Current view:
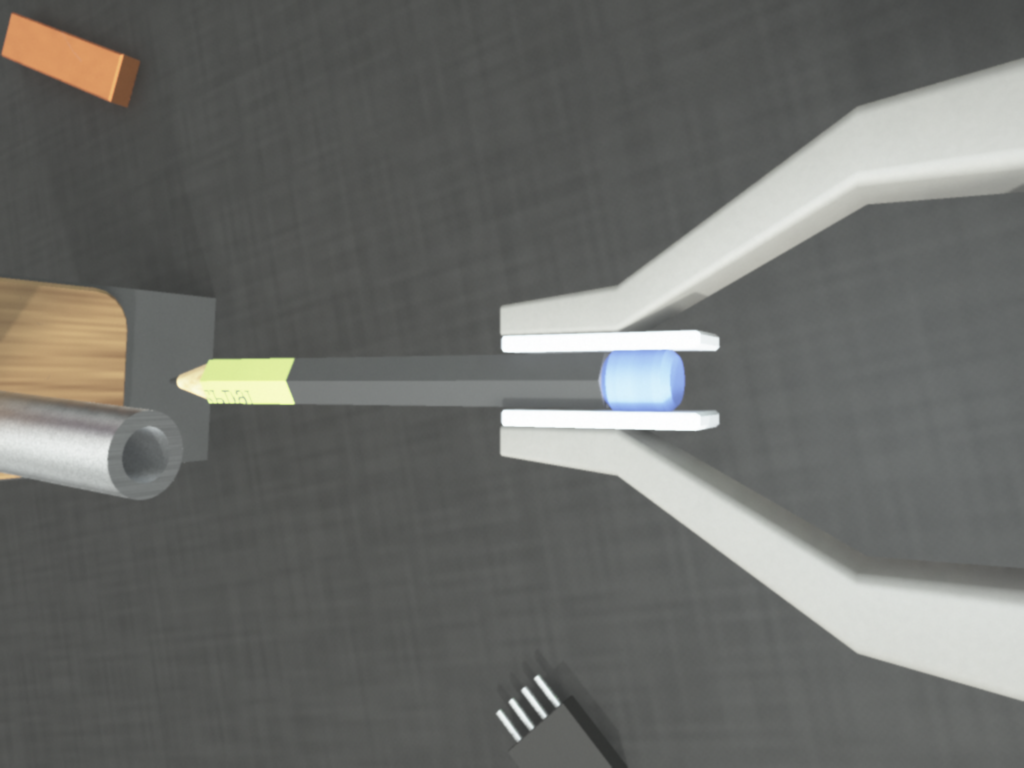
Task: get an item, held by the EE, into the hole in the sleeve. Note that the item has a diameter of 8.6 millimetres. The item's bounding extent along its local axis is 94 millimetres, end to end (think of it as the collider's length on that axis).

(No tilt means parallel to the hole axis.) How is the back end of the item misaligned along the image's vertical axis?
Tilted up
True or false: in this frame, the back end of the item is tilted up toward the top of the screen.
True
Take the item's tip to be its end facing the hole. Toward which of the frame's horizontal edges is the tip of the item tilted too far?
Toward the bottom edge
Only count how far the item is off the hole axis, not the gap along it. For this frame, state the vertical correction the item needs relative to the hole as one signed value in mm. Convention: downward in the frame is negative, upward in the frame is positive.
-13.8 mm
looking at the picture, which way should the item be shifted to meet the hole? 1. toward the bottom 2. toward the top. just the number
1
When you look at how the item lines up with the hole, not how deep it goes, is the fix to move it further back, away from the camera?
No
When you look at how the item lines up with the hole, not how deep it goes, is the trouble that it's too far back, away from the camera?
Yes
